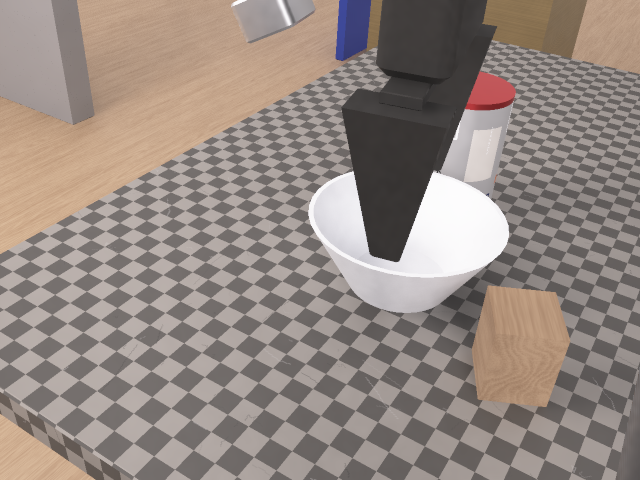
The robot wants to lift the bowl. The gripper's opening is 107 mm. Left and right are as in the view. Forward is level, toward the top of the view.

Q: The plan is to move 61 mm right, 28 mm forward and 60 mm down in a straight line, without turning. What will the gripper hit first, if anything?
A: The bowl
